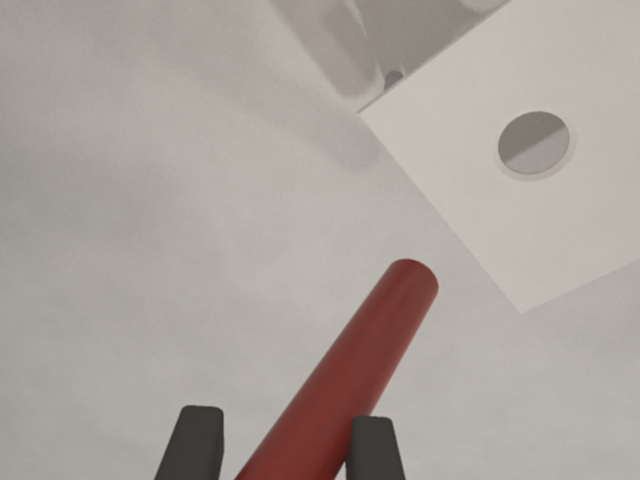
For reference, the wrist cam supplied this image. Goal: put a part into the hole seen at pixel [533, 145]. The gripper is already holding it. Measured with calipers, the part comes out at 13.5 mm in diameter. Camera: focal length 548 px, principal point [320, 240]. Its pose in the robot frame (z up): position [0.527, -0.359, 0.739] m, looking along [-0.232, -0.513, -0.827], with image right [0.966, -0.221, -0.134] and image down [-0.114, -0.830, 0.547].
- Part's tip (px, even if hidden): [413, 279]
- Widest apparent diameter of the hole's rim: 74 px
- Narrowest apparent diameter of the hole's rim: 61 px
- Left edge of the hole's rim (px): [498, 152]
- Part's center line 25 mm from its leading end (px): [373, 342]
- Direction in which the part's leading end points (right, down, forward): [0.46, -0.47, 0.75]
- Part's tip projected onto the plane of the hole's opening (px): [413, 260]
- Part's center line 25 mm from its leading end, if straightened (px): [414, 352]
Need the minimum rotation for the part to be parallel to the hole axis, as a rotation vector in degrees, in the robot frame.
[5, 19, 0]
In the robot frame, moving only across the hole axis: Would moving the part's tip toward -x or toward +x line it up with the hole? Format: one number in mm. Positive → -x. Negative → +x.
-29.6
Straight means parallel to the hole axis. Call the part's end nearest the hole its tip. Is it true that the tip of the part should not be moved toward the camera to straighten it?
No
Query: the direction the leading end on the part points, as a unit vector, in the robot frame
[0.33, -0.09, -0.94]
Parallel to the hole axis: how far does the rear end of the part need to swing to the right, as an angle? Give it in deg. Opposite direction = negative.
19
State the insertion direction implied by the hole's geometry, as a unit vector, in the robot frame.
[0.00, 0.00, -1.00]
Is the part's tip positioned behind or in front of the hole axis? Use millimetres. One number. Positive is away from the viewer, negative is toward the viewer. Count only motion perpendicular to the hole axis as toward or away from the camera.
24.8
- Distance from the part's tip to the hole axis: 40.1 mm
